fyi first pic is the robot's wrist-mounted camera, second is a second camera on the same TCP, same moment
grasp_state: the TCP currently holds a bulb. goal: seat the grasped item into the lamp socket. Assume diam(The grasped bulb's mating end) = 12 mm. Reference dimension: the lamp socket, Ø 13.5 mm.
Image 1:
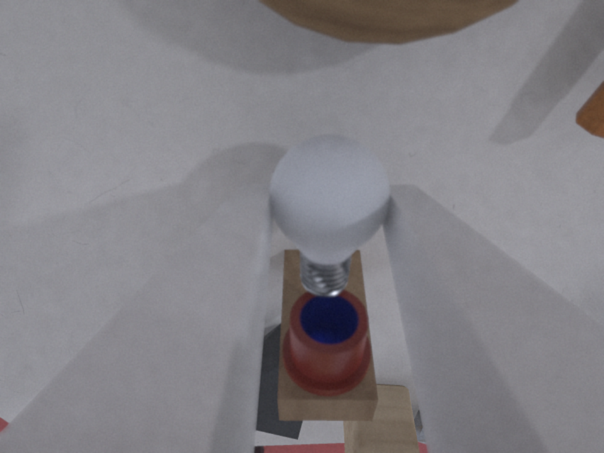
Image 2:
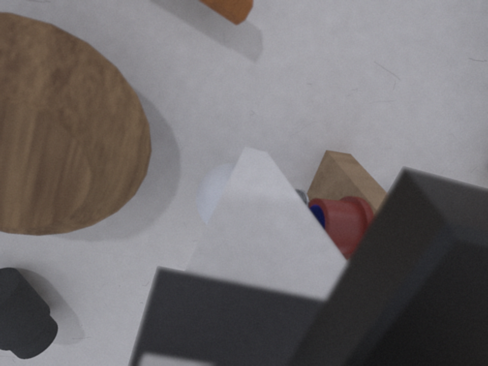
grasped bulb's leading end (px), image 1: (324, 278)
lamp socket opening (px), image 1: (329, 318)
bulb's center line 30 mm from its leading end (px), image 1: (329, 181)
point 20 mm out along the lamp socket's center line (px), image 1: (334, 259)
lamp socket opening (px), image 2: (314, 224)
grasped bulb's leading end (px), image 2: (301, 205)
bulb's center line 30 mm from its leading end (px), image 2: (221, 197)
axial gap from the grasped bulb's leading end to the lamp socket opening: 0.2 mm
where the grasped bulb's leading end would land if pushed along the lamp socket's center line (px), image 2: (301, 205)
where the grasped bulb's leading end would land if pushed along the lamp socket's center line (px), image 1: (324, 278)
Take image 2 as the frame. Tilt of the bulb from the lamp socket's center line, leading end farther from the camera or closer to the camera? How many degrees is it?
0°
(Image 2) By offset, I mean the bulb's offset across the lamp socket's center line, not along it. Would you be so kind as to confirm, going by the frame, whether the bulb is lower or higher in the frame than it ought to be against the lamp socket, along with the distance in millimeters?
Higher, 6.1 mm
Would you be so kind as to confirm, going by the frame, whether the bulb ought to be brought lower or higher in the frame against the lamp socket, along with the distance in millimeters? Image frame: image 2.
Lower, 6.1 mm
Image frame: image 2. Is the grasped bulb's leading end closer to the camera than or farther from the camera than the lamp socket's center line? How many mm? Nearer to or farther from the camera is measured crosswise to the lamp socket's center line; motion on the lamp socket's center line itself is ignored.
farther, 9.5 mm
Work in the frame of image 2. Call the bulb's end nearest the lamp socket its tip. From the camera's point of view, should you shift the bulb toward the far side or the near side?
The near side
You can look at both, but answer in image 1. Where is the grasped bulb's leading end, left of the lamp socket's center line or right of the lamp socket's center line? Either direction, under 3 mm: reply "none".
none
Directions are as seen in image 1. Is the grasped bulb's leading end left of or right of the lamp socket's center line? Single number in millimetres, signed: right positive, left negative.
-1.8
